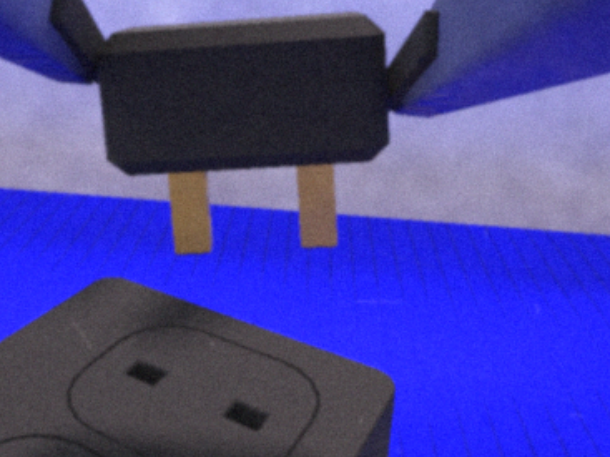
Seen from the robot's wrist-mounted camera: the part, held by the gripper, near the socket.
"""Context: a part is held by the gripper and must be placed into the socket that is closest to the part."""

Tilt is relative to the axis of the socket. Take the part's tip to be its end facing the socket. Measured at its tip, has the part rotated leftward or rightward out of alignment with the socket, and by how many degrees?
Rightward, 6.3°
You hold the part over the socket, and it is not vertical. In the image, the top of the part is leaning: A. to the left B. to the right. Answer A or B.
A
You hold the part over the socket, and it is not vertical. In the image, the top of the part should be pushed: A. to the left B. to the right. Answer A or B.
B
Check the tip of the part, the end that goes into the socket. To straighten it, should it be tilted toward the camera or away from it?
Away from it
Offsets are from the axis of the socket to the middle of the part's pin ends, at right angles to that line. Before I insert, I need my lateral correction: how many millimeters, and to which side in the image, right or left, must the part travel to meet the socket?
10.3 mm, left
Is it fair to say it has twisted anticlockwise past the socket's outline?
Yes
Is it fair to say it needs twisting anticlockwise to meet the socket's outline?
No
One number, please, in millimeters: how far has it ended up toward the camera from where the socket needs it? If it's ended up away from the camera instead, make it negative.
-2.2 mm
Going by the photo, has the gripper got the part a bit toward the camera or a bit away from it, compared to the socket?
A bit away from the camera, 2.2 mm.
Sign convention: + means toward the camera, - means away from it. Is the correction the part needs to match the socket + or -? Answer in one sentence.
The correction is +.
